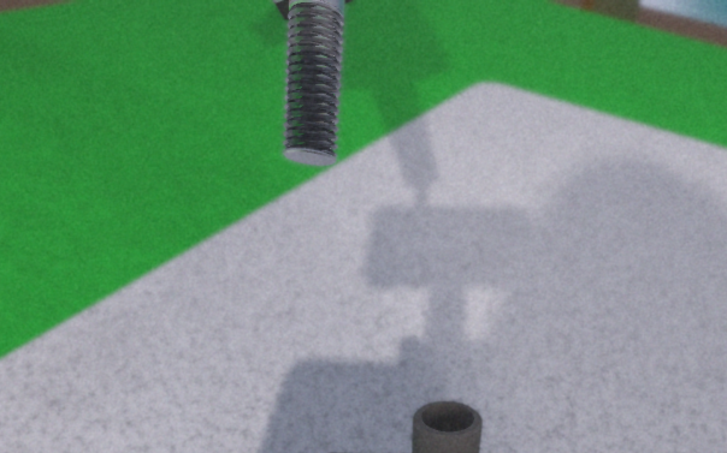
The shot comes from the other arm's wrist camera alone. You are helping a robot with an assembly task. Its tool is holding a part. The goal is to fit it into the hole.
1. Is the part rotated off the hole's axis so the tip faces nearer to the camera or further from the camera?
nearer
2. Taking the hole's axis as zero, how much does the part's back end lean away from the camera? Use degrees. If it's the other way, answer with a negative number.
21
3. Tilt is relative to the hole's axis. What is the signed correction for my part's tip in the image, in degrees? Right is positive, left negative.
3°
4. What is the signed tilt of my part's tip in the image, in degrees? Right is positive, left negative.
-3°
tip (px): [310, 159]
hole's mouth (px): [447, 417]
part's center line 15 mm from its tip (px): [316, 18]
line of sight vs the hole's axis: 58°
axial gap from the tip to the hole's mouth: 34.1 mm
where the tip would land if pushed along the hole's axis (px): [324, 417]
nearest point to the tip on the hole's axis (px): [463, 168]
